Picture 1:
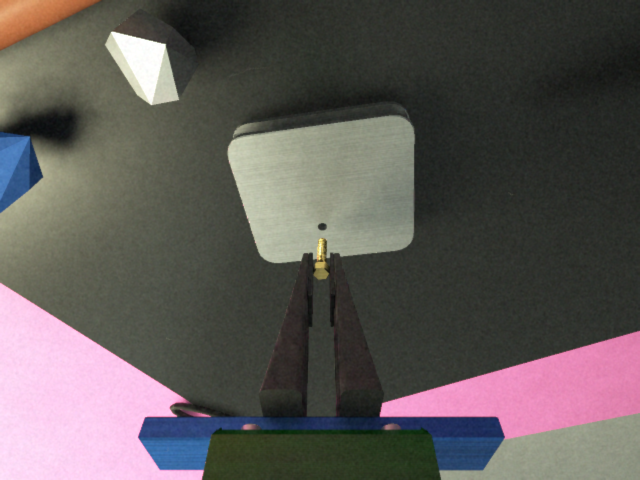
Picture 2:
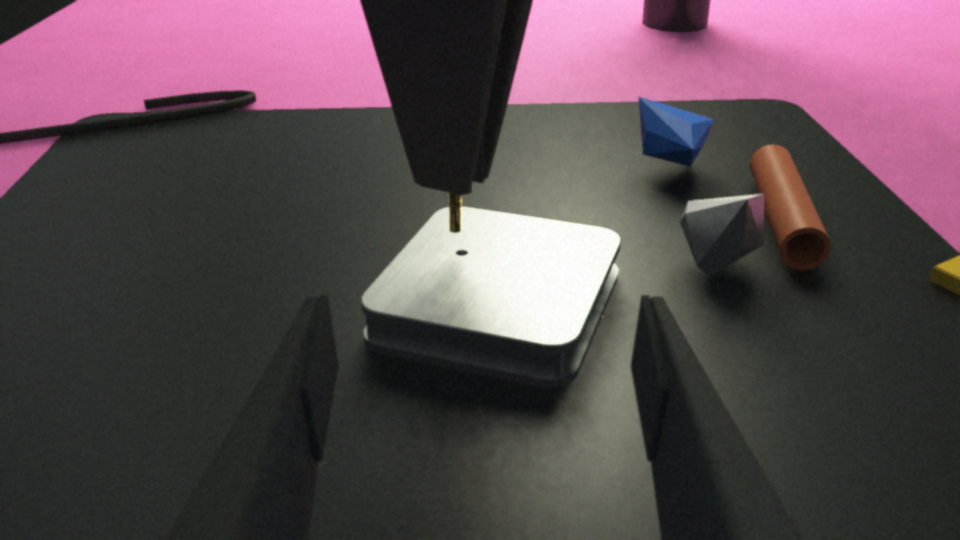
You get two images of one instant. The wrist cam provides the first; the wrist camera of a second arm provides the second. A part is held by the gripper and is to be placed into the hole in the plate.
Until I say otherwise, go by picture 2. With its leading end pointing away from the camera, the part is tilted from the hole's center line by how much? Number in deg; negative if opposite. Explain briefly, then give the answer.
If it were straight, the part would be seen about 62° from end-on
It's seen about 64° from end-on
Its rear end leans 64 - 62 = 2° away from the camera, so its leading end points toward the camera
So: -2
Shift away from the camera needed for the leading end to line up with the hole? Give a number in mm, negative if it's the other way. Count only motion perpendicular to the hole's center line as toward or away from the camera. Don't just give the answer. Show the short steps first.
Picture 2: leading end at (455, 230), hole at (461, 252)
Picture 1: leading end at (322, 241), hole at (322, 226)
Let g be the gap along the axis, d the offset away from picture 2's camera, and s the offset to the right in picture 2
s ≈ -2.0 mm
In picture 2 it looks 7.0 mm out along the axis: 0.87 g + 0.48 d = 7.0
In picture 1 it looks 0.0 mm across the axis (right is positive): -0.88 d - 0.48 s = 0.0
Solving: g = 7.4 mm, d = 1.1 mm
So: -1.1
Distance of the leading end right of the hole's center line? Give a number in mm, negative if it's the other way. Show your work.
Leading end at (455, 230), hole at (461, 252)
Gap along the axis ≈ 7.4 mm
Pushed straight in, it lands at (455, 251)
Its miss has a component of 6.3 px left
Scale that way ≈ 3.14 px/mm
Offset = 6.3 / 3.14 = 2.0 mm
So: -2.0
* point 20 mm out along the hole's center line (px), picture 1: (322, 256)
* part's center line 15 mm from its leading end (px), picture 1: (321, 264)
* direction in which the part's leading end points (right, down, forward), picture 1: [0.03, -0.64, 0.77]
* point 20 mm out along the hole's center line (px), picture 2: (460, 195)
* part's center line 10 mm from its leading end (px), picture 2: (455, 201)
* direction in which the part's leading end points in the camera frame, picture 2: [-0.01, 0.87, 0.48]
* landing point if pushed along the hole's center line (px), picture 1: (322, 230)
